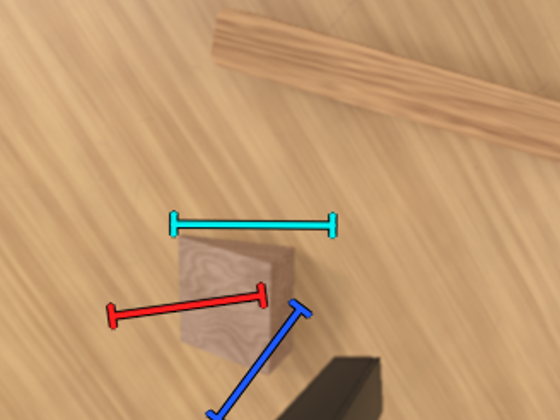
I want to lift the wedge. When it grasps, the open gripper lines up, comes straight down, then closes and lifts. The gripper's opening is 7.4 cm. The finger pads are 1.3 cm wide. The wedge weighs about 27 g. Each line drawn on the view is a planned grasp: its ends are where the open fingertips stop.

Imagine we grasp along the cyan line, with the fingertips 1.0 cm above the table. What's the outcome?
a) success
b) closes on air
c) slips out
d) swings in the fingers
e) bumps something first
b
